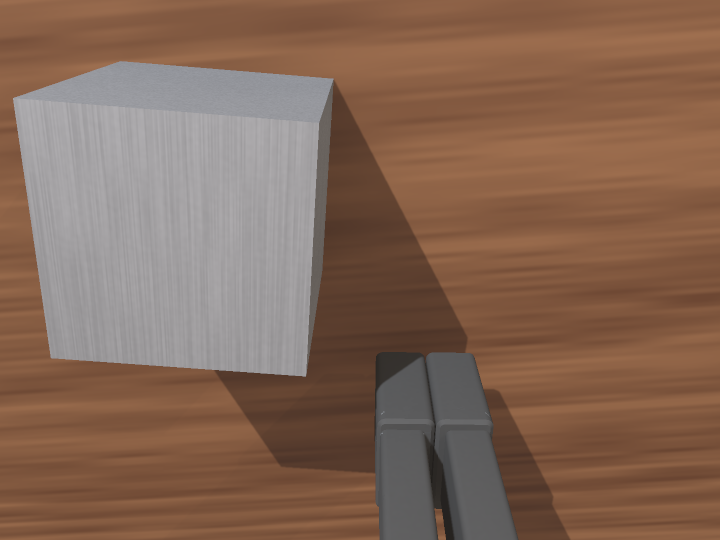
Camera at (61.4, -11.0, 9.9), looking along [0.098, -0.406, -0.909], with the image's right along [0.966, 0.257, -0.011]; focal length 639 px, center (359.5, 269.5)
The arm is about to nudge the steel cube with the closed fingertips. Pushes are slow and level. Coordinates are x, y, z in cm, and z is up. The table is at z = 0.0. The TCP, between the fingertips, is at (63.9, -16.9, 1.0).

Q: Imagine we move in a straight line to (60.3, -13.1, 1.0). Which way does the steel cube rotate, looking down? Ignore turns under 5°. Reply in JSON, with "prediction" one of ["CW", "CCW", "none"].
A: {"prediction": "CCW"}

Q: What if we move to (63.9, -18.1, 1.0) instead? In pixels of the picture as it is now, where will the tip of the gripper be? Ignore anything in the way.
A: (400, 447)
